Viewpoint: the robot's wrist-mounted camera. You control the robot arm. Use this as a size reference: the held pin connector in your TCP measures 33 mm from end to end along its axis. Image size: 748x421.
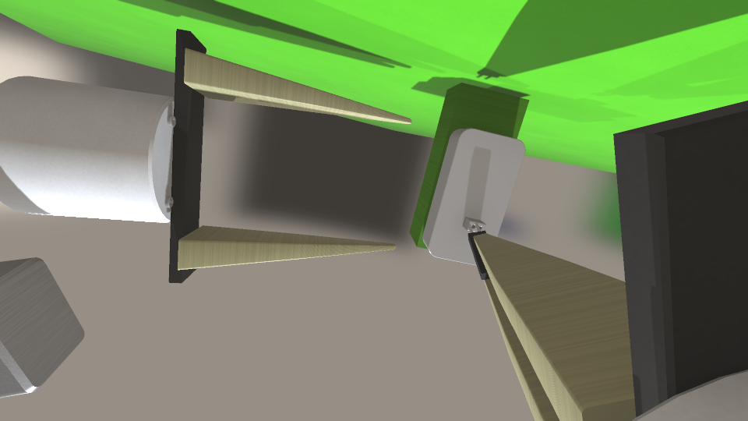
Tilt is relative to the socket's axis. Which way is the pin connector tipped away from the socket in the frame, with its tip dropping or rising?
rising

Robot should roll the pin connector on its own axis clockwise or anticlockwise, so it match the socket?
clockwise

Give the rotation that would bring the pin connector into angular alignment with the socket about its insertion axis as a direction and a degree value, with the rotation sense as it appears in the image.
clockwise 27 deg

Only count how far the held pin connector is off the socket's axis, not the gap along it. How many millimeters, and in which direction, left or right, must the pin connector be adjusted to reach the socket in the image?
5.3 mm, right

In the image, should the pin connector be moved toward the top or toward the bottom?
Bottom

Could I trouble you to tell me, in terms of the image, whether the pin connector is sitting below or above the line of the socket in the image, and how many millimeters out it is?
Above, 4.1 mm
